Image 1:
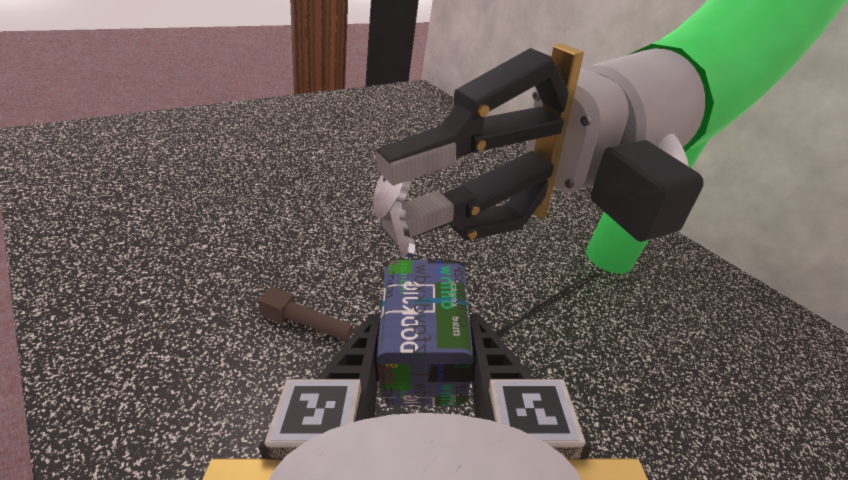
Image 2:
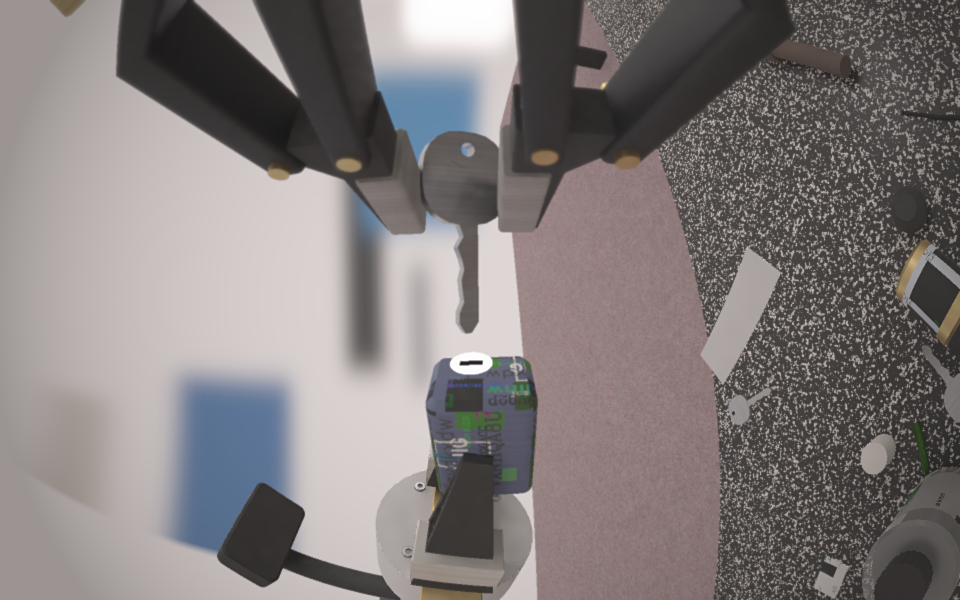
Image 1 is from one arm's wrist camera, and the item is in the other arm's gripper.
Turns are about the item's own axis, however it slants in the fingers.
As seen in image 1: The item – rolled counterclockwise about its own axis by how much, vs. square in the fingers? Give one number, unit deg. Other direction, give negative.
-31
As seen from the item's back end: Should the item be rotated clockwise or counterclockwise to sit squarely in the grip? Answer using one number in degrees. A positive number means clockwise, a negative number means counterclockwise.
31
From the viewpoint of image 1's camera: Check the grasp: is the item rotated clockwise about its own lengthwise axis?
Yes
